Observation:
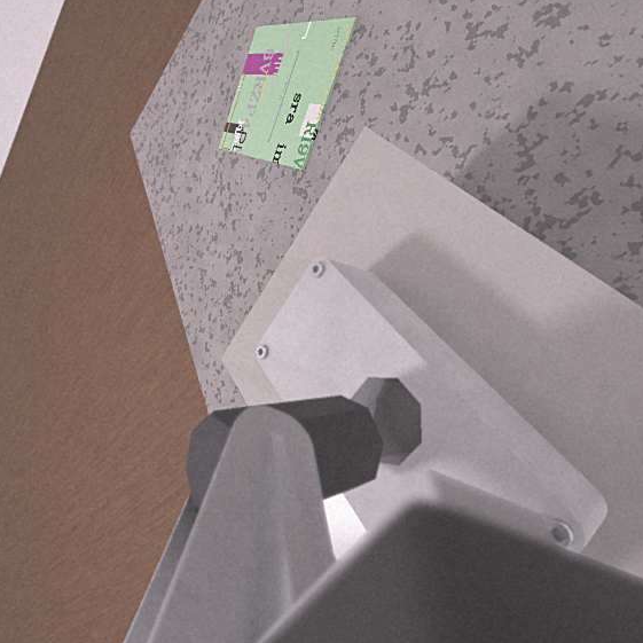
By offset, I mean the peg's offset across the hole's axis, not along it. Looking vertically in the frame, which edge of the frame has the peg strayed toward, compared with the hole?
The bottom edge

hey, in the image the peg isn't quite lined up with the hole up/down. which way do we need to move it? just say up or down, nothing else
up

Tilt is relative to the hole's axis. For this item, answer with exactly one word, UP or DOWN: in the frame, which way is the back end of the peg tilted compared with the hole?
DOWN

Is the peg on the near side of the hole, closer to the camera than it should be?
No

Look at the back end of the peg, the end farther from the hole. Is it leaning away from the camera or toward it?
Away

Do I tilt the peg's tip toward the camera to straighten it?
No.
